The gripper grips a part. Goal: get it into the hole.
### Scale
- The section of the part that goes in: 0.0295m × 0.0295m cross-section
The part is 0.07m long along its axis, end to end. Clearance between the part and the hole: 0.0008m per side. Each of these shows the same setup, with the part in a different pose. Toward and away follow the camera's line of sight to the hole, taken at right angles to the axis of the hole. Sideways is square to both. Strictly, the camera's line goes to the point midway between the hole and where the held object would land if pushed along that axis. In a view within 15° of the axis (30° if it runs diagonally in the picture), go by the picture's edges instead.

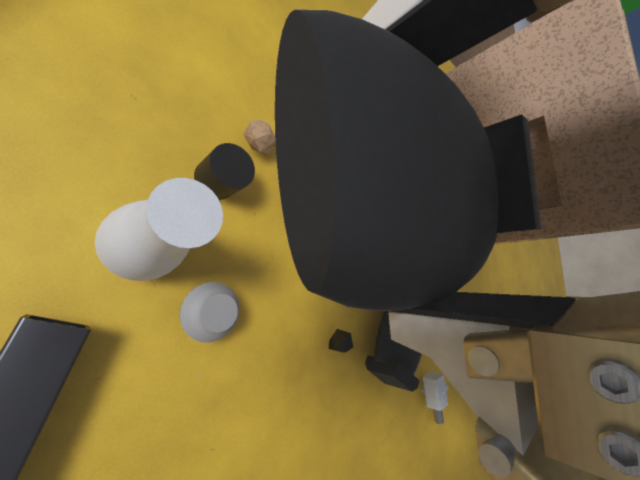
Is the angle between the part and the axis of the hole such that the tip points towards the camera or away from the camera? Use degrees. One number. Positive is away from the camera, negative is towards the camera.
-0.2
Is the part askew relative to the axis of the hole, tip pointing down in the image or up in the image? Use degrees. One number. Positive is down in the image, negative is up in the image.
0.3
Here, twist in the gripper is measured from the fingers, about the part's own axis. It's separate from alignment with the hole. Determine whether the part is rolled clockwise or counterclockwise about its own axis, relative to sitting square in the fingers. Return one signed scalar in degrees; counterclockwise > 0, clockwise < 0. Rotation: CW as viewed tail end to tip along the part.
0.0
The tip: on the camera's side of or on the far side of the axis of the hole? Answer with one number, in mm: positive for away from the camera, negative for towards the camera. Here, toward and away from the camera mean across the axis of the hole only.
-4.4
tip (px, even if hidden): [481, 187]
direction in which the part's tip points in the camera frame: [0.75, -0.03, 0.67]

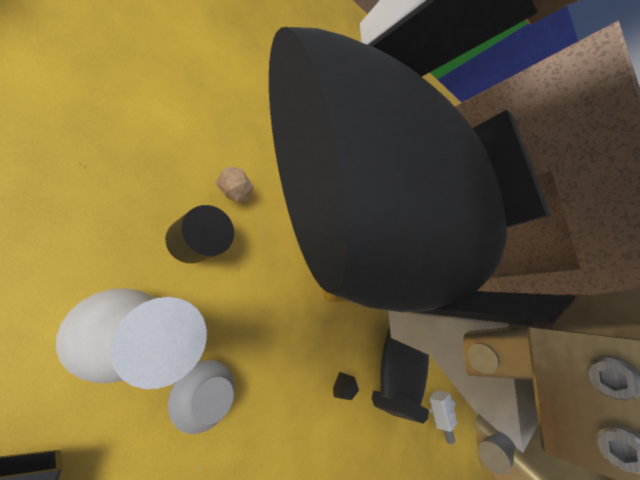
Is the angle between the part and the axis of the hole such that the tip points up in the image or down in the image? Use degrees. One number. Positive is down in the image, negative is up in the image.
4.8
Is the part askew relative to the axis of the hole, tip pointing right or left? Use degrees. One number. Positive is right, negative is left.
4.1
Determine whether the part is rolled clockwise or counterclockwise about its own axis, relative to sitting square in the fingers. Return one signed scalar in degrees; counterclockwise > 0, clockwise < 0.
10.7
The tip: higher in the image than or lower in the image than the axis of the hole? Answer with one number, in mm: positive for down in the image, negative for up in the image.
-14.8
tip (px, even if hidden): [481, 186]
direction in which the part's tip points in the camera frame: [0.74, -0.03, 0.67]

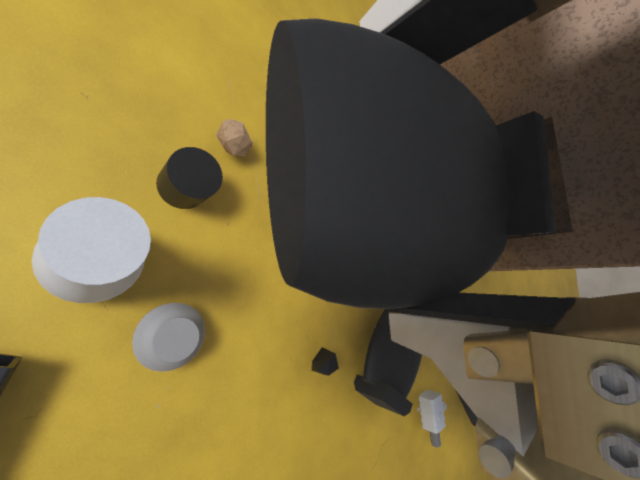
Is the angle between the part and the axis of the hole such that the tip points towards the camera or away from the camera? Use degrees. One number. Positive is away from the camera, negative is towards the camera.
-5.6
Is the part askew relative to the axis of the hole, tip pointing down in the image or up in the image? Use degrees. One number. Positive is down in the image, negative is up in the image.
0.1
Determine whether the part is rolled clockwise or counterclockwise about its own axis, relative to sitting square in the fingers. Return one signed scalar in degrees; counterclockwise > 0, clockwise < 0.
-0.4
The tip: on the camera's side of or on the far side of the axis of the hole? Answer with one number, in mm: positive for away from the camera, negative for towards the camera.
-0.1
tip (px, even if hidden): [495, 187]
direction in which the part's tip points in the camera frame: [0.82, -0.01, 0.57]

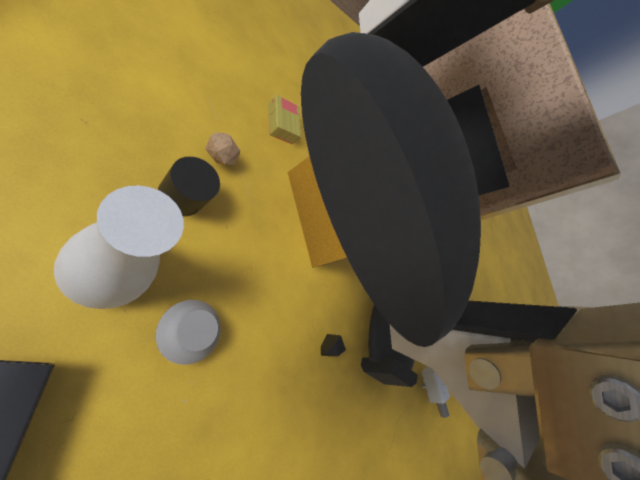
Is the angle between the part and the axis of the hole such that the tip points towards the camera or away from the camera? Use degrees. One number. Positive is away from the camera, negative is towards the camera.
19.0
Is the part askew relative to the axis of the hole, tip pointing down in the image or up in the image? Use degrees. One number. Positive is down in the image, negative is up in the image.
-7.6
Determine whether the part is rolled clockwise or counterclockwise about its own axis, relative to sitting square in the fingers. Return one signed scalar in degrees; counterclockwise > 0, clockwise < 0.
8.1
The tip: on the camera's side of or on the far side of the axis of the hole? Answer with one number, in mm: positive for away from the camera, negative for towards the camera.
-4.1
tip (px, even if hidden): [445, 153]
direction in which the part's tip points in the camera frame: [0.47, -0.35, 0.81]

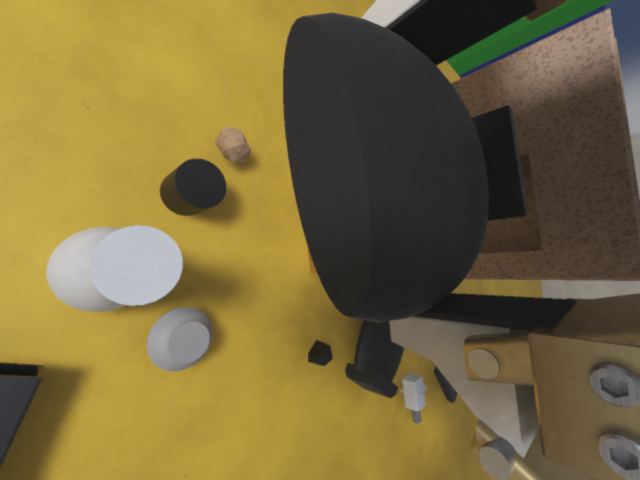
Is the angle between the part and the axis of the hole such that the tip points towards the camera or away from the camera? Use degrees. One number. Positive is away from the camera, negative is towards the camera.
4.6
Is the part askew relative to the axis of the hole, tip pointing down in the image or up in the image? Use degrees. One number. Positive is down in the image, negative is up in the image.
-3.3
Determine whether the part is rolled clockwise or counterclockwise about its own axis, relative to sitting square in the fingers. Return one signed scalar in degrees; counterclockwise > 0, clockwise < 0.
0.3
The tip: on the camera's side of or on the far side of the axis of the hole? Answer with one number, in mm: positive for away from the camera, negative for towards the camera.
2.0
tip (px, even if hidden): [468, 174]
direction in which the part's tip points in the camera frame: [0.66, -0.14, 0.74]

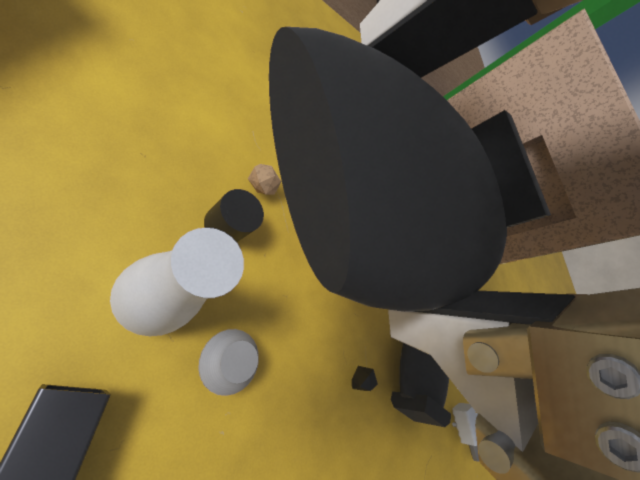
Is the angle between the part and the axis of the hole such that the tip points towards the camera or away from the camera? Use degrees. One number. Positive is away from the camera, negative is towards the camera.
0.2
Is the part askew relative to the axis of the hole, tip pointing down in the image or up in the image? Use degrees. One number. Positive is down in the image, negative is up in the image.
0.1
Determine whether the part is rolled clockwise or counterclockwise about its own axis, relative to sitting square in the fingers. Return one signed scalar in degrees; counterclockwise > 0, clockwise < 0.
11.5
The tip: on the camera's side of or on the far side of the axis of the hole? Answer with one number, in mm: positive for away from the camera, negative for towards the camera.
0.0
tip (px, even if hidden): [480, 187]
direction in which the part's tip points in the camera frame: [0.74, -0.03, 0.68]

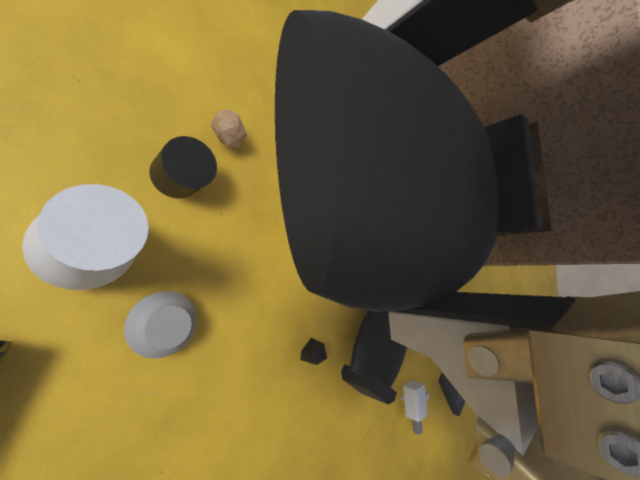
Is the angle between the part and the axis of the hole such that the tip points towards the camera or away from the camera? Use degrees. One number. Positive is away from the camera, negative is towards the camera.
-0.4
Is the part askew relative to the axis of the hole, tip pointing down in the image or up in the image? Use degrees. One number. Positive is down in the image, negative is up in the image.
0.1
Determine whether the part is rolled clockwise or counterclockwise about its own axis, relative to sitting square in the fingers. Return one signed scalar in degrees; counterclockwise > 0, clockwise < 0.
0.0
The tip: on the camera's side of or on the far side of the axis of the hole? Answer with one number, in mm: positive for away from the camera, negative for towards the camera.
-0.1
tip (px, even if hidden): [481, 186]
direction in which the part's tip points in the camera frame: [0.75, -0.03, 0.67]

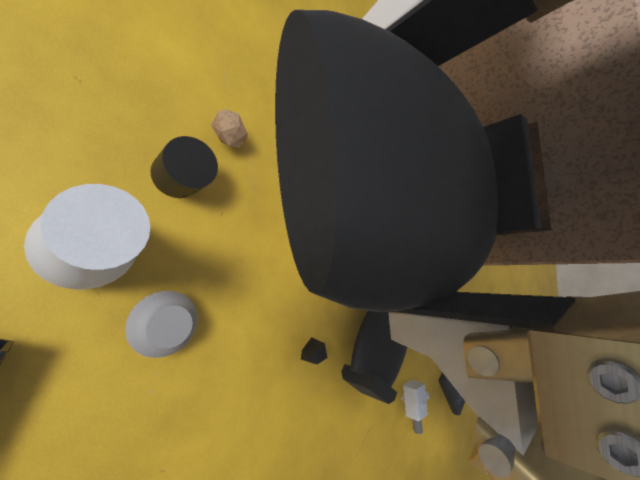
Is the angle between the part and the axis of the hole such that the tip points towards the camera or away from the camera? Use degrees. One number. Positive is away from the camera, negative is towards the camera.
0.0
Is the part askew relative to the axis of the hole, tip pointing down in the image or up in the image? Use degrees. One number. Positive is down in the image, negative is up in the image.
0.0
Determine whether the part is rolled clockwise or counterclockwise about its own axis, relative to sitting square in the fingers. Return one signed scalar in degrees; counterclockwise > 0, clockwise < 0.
0.0
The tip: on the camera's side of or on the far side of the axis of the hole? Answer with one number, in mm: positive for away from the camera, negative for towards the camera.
0.0
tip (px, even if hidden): [481, 186]
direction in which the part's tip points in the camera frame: [0.74, -0.03, 0.67]
